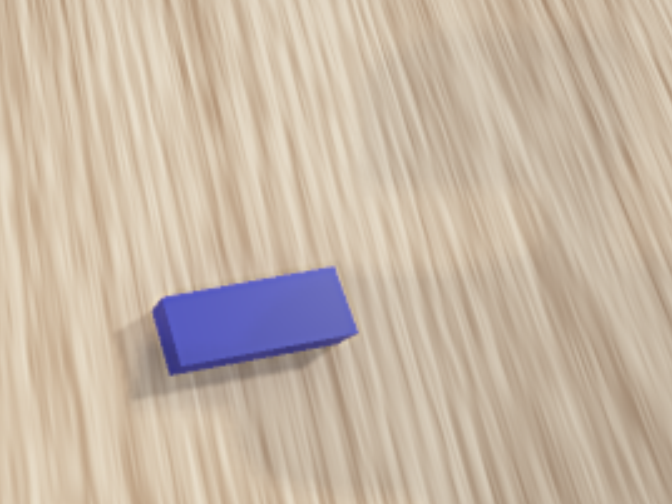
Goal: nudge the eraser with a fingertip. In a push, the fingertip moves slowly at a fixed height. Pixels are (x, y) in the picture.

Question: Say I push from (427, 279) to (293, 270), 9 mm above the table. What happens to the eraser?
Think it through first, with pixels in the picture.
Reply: In the picture, it goes mostly left.
The center of mass is at (251, 321).
The push's line passes above the center of mass.
Pushing left, above the center of mass, turns it counterclockwise.
Answer: It slides, and turns counterclockwise by about 10° (seen from above).
